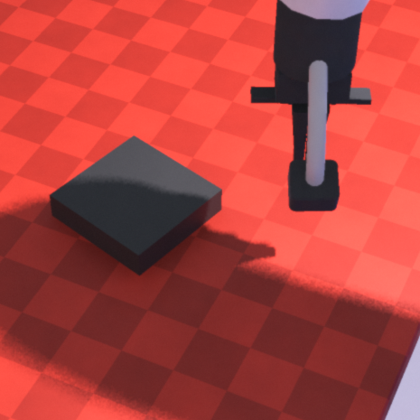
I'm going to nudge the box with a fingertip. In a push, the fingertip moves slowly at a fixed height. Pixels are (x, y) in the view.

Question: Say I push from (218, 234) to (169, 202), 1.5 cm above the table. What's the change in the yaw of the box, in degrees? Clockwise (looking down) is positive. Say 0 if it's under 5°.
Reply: -13
